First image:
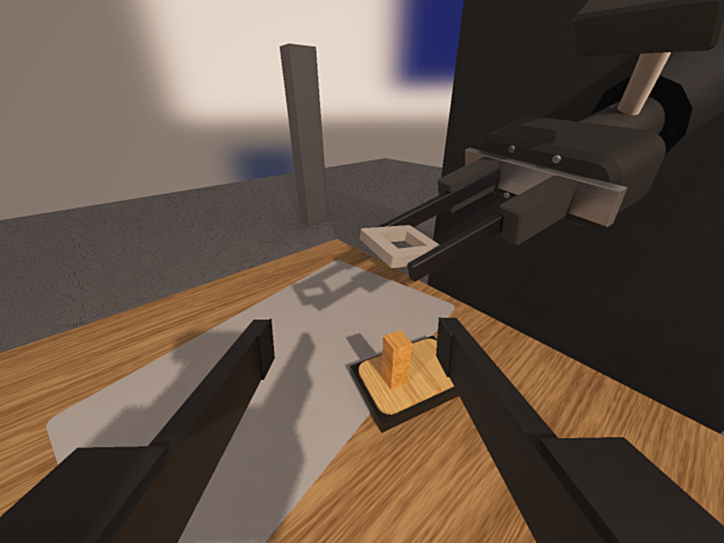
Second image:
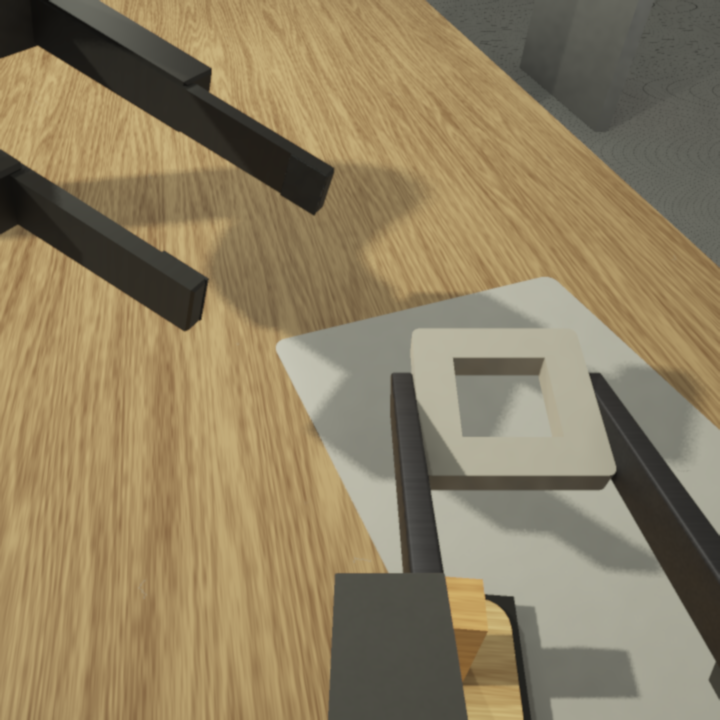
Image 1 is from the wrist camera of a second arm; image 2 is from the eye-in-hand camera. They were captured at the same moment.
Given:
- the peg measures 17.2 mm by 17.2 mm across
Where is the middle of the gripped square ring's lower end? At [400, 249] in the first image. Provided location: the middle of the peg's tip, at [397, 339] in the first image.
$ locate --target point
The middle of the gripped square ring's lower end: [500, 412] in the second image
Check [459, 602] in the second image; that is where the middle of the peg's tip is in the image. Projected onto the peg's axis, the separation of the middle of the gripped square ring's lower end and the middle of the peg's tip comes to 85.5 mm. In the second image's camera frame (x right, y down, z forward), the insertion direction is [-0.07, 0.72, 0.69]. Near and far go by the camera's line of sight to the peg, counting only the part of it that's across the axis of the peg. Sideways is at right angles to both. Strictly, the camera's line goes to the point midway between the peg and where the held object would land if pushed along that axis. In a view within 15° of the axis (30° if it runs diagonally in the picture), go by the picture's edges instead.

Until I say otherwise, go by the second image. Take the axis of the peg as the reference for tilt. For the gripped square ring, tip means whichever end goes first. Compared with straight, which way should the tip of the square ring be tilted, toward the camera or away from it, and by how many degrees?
Toward the camera, 9°
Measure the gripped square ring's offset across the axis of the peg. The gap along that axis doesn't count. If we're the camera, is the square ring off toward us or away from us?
away from us
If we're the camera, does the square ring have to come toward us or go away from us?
toward us
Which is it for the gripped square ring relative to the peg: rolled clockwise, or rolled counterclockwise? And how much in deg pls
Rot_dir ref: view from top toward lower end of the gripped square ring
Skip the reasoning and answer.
counterclockwise, 3 degrees
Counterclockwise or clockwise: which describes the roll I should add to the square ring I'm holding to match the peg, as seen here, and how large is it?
Clockwise, 3°.
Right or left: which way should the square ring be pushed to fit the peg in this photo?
It should be pushed to the right.
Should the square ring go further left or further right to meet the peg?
right
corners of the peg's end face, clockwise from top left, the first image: [383, 336], [400, 329], [412, 343], [393, 350]
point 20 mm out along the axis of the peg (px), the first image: [398, 320]
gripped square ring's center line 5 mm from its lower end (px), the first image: [402, 242]
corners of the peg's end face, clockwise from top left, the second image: [431, 575], [482, 579], [488, 630], [434, 626]
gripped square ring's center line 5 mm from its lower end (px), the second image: [504, 400]
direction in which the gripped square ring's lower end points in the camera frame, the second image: [0.00, 0.63, 0.78]
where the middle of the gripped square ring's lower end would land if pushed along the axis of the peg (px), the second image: [442, 583]
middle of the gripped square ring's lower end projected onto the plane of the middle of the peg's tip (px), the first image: [394, 346]
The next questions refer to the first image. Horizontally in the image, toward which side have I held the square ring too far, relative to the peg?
The left.
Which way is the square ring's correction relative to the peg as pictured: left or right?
Right
